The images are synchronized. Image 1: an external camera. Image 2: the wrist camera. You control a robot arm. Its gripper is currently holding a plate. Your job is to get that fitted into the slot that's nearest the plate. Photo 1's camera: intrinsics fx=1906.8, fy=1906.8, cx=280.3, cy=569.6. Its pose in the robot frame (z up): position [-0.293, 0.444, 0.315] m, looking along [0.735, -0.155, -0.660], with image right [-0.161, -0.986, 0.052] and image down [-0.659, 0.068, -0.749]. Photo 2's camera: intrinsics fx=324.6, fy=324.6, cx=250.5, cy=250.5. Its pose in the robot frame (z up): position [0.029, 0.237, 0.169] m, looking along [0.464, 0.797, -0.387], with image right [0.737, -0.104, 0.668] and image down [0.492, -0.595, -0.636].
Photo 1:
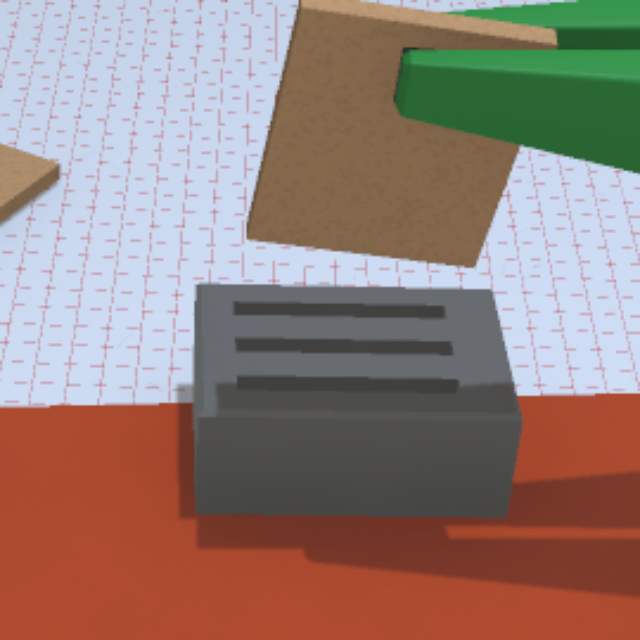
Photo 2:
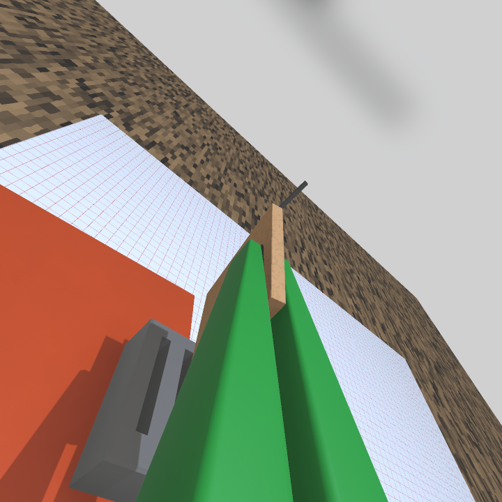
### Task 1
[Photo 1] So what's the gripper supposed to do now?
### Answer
Swing the plate's rear end 9° left and 11° to the far side, pivoting on its leading end. Then push it straight in.
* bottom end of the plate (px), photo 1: [361, 247]
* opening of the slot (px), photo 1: [349, 384]
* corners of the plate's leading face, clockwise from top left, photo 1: [246, 224], [472, 253], [474, 269], [246, 240]
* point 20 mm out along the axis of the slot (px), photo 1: [354, 321]
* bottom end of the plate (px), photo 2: [202, 337]
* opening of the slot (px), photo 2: [155, 379]
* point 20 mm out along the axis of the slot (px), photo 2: [176, 361]
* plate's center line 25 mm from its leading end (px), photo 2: [224, 310]
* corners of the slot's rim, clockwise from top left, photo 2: [162, 336], [171, 340], [147, 435], [135, 430]
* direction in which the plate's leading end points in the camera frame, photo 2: [-0.50, 0.66, 0.56]
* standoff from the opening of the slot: 42.6 mm
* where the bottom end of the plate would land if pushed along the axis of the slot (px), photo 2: [155, 378]
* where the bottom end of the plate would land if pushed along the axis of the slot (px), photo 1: [348, 385]
